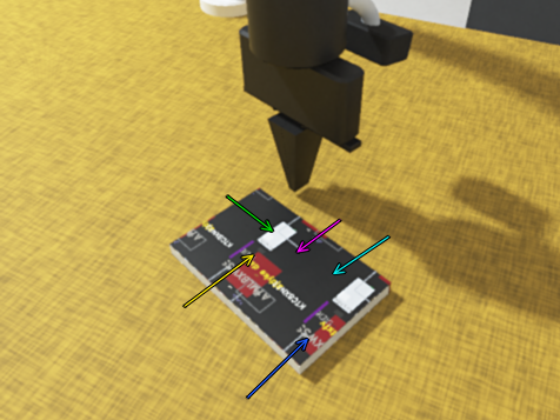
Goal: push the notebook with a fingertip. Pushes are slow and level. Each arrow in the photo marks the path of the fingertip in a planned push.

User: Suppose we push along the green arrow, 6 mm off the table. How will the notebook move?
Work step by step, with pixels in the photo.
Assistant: The push goes from (227, 196) to (271, 230).
In the photo, it goes mostly right.
The center of mass is at (276, 267).
The push's line passes above the center of mass.
Pushing right, above the center of mass, turns it clockwise.
Answer: It slides, and turns clockwise by about 5° (seen from above).
